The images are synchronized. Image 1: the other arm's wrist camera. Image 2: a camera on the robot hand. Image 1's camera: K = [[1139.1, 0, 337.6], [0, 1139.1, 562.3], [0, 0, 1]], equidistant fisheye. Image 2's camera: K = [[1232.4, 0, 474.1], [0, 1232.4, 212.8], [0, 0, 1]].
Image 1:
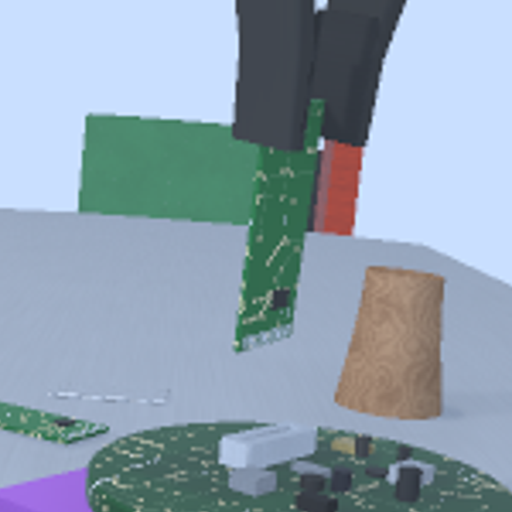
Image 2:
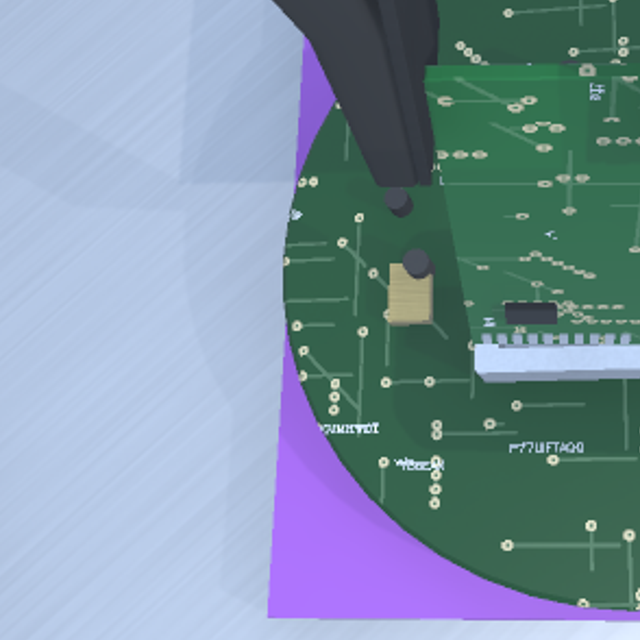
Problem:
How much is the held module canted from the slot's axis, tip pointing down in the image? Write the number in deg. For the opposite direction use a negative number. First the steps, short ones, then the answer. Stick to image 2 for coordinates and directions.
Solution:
Tip at x=558, y=339
50 mm back along its center line: x=557, y=158
If it were straight, that would be at x=496, y=215
The difference has a component of 55.7 px up in the image
At about 9.82 px/mm, that's 55.7 / 9.82 = 5.7 mm
Its upper end leans asin(5.7 / 50) = 7° that way, so its tip points down in the image
Final answer: 7
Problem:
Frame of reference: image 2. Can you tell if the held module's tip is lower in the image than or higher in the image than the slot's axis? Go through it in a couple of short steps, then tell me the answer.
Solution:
Tip at x=558, y=339, slot at x=575, y=338
Gap along the axis ≈ 23.1 mm
Pushed straight in, it lands at x=576, y=375
Its miss has a component of 37.1 px down in the image
Scale that way ≈ 6.53 px/mm
Offset = 37.1 / 6.53 = 5.7 mm
Final answer: Lower
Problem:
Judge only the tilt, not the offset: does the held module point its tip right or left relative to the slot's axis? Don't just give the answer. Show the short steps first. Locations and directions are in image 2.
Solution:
Tip at x=558, y=339
50 mm back along its center line: x=557, y=158
If it were straight, that would be at x=496, y=215
The difference has a component of 61.2 px right
At about 10.43 px/mm, that's 61.2 / 10.43 = 5.9 mm
Its upper end leans asin(5.9 / 50) = 7° that way, so its tip points left
Final answer: Left
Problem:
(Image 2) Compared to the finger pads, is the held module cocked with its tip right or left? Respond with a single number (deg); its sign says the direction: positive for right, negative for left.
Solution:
0
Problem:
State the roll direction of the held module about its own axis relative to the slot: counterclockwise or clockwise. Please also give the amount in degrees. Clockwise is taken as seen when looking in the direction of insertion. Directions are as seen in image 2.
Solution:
0 degrees
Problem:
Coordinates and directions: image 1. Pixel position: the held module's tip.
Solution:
x=262, y=344
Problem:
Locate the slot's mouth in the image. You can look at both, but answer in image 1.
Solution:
x=270, y=432
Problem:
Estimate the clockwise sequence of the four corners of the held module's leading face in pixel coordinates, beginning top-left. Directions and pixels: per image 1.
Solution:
x=233, y=351, x=285, y=335, x=290, y=337, x=237, y=353
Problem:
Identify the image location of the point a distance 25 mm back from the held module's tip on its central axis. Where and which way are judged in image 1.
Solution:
x=274, y=254
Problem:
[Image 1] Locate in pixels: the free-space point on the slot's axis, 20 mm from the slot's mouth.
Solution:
x=278, y=359
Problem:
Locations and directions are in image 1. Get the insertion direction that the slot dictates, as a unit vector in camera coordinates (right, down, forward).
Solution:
[-0.12, 0.93, 0.35]
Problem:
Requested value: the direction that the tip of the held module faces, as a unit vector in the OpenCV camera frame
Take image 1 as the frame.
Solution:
[-0.15, 0.86, 0.49]
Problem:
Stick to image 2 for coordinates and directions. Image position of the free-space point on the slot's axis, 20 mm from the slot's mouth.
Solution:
x=560, y=303
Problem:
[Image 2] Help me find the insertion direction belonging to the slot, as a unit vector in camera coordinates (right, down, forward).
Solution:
[0.18, 0.33, 0.93]
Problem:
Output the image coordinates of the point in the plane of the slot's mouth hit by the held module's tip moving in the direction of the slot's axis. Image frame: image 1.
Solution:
x=253, y=427
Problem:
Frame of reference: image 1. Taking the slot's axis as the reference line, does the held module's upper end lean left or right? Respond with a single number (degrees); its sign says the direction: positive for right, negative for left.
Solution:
1
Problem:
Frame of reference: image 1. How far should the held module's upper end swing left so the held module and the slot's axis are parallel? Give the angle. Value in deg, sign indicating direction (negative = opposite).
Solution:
1
